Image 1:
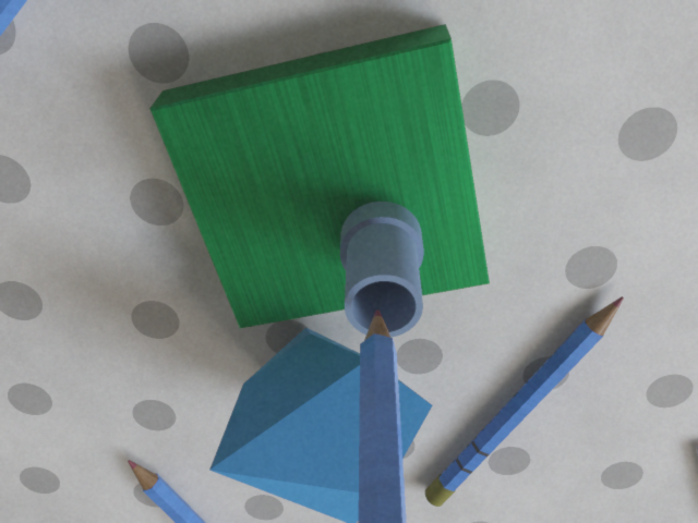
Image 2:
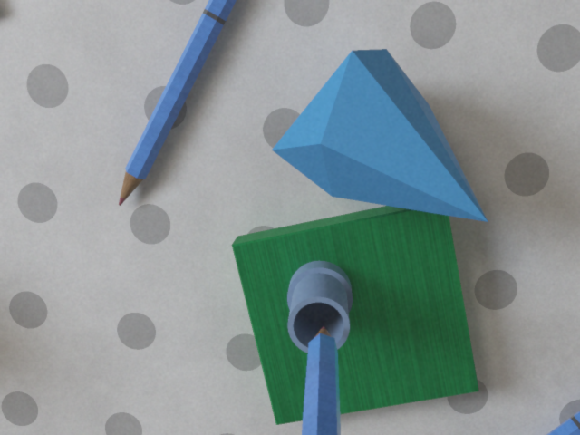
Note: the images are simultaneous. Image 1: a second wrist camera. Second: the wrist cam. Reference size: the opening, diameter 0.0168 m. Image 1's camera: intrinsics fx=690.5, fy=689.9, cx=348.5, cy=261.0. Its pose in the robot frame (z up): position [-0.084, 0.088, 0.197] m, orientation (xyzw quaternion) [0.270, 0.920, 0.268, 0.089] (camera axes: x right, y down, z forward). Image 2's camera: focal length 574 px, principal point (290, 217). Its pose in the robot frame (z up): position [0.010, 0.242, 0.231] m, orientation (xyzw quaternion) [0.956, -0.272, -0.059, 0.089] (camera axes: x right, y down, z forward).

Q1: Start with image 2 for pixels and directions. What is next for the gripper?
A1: It's lined up and straight, so slide it straight in.
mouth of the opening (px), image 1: (383, 307)
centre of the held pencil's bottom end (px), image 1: (377, 311)
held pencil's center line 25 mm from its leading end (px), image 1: (379, 377)
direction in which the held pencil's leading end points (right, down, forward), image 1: [0.02, -0.54, 0.84]
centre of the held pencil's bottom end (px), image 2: (323, 328)
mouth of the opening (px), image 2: (318, 326)
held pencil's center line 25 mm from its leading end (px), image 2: (323, 362)
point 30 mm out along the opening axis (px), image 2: (316, 367)
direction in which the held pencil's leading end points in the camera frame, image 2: [0.06, -0.20, 0.98]
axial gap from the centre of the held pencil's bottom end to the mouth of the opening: 0.2 cm
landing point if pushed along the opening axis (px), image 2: (323, 326)
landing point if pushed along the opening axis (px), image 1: (377, 307)
